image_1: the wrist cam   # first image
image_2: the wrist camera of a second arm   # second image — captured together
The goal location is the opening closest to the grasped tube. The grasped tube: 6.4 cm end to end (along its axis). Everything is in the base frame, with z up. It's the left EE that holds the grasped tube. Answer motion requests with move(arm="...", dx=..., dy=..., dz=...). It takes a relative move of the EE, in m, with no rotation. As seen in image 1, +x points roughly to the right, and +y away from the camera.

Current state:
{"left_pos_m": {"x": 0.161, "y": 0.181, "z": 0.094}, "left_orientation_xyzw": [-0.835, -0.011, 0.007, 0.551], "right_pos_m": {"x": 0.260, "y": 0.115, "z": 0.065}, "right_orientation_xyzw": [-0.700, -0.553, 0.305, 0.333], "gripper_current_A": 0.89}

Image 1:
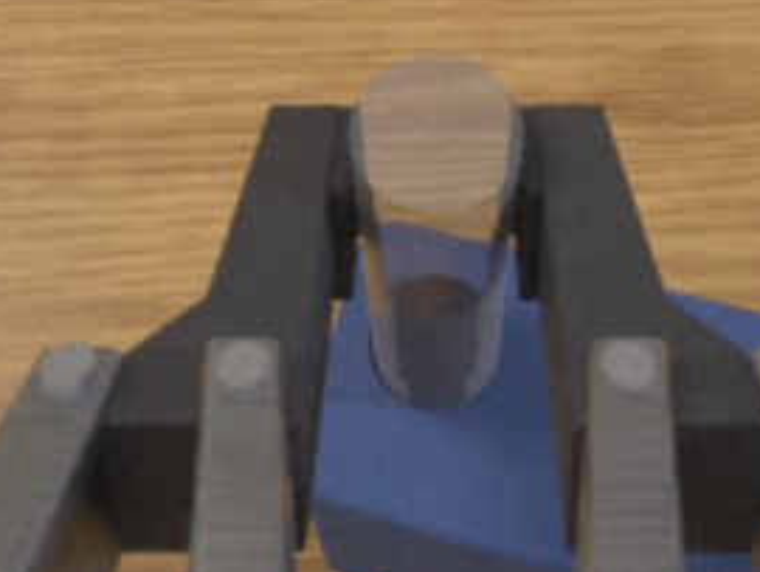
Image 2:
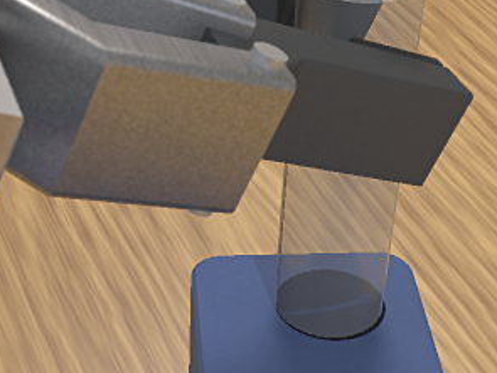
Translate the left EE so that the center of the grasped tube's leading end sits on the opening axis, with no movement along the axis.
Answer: move(arm="left", dx=0.000, dy=0.001, dz=0.000)

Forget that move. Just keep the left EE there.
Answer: move(arm="left", dx=0.000, dy=0.000, dz=0.000)
